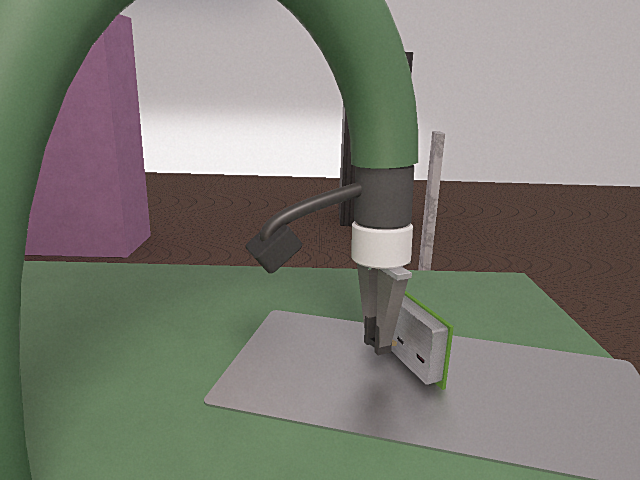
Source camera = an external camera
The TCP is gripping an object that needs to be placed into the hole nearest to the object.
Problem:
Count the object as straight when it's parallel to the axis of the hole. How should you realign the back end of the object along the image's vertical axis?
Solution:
Tilt it down
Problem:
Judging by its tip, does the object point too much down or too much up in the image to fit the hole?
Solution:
down
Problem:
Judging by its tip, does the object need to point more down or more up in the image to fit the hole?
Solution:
up
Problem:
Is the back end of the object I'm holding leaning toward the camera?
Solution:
Yes.
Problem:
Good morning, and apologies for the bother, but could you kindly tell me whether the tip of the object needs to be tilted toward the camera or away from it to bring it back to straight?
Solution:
Toward
